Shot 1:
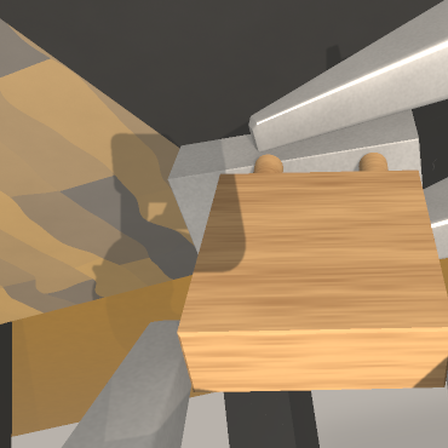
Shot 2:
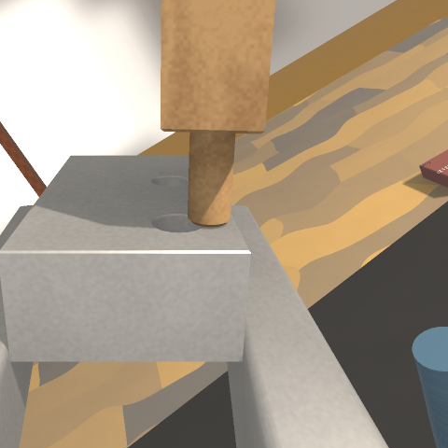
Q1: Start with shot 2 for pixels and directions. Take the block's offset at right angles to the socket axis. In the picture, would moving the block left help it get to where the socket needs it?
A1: Yes
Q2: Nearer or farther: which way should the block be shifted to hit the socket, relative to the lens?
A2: Nearer
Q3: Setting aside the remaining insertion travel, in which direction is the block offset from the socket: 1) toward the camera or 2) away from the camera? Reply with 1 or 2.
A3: 2
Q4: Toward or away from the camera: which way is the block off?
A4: Away from the camera
